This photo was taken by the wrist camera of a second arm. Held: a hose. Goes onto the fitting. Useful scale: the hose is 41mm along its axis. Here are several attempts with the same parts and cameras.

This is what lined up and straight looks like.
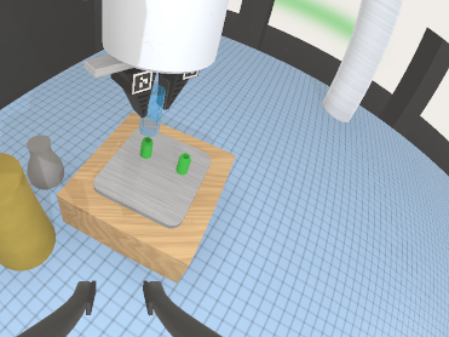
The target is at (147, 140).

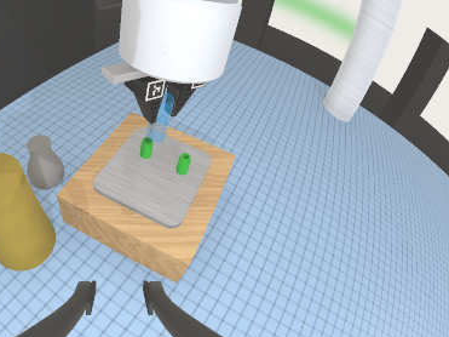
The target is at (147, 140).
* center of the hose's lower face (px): (156, 136)

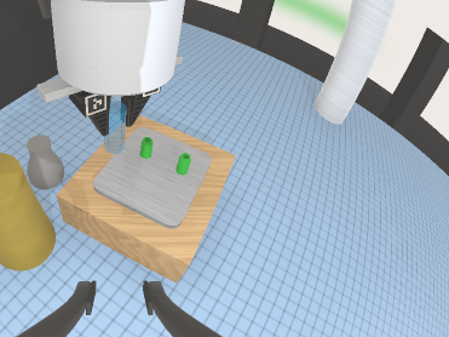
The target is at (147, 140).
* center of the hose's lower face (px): (114, 146)

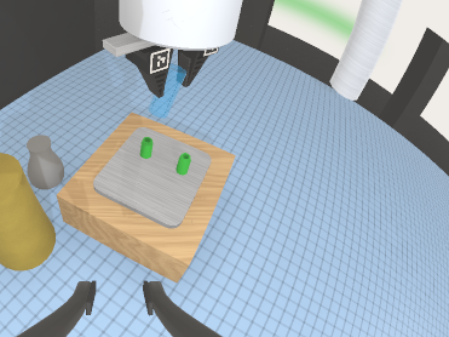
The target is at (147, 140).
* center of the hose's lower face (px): (157, 112)

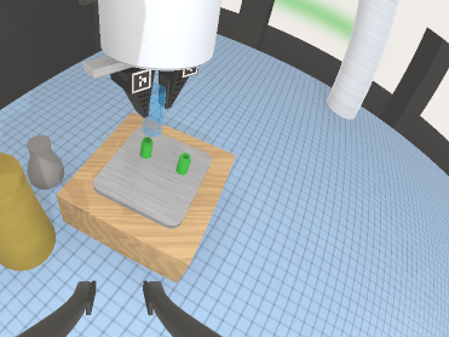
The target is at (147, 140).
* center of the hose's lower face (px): (152, 130)

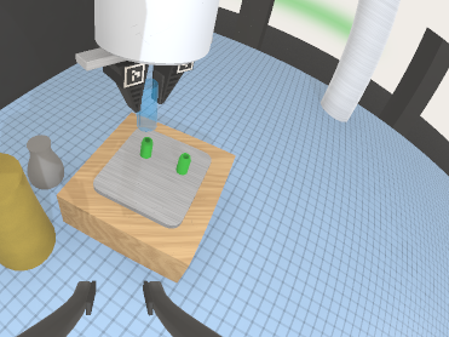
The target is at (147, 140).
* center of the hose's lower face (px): (146, 125)
